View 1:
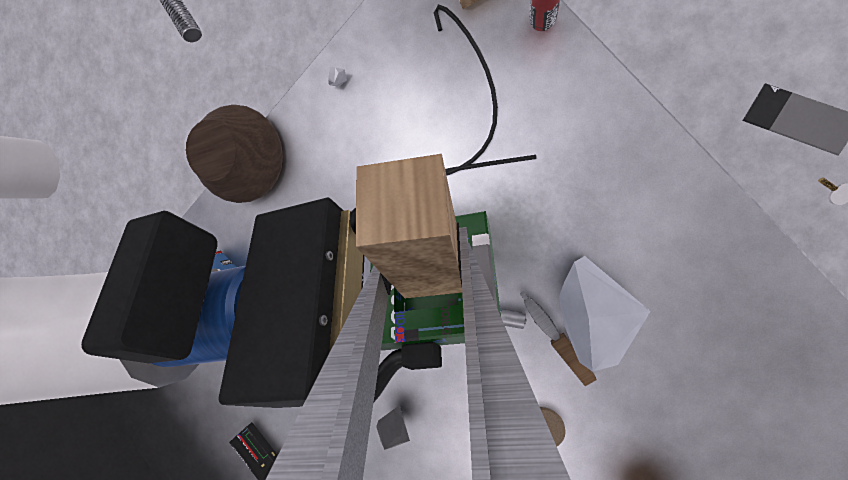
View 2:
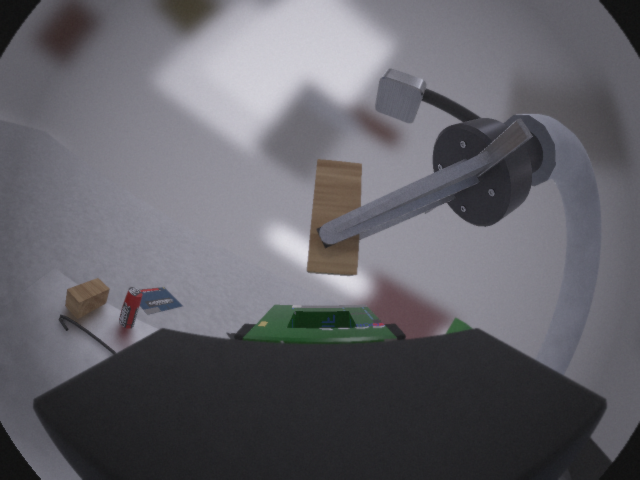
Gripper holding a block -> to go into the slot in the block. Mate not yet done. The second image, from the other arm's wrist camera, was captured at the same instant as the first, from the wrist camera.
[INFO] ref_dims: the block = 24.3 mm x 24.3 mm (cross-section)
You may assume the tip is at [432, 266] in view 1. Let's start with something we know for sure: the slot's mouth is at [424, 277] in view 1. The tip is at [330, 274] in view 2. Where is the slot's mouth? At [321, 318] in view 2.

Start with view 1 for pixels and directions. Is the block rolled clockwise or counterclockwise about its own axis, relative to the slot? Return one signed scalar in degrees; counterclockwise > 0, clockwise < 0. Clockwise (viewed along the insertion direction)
1
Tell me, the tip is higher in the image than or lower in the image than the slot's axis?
lower
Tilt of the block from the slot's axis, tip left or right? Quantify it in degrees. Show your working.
Tip at [432, 266]
50 mm back along its center line: [407, 214]
If it were straight, that would be at [388, 204]
The difference has a component of 19.6 px right
At about 3.27 px/mm, that's 19.6 / 3.27 = 6.0 mm
Its tail end leans asin(6.0 / 50) = 7° that way, so its tip points left
Final answer: 7 degrees left
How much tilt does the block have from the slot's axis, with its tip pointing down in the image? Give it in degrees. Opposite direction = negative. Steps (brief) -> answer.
Tip at [432, 266]
50 mm back along its center line: [407, 214]
If it were straight, that would be at [388, 204]
The difference has a component of 11.9 px down in the image
At about 2.94 px/mm, that's 11.9 / 2.94 = 4.0 mm
Its tail end leans asin(4.0 / 50) = 5° that way, so its tip points up in the image
Final answer: -5
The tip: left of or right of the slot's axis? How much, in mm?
9.7 mm right
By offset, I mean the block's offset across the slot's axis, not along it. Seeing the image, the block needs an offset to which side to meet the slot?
The left
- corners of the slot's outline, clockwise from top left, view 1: [394, 252], [454, 243], [458, 304], [393, 312]
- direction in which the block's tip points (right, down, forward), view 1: [0.17, 0.37, 0.92]
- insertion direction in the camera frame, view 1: [0.28, 0.43, 0.86]
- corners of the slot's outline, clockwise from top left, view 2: [294, 311], [348, 311], [357, 327], [286, 327]
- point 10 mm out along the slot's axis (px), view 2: [321, 299]
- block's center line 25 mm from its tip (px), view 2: [333, 227]
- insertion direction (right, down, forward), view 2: [0.00, 1.00, -0.07]
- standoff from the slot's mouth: 21.5 mm
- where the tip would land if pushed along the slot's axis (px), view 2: [330, 313]
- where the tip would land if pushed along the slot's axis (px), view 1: [444, 283]
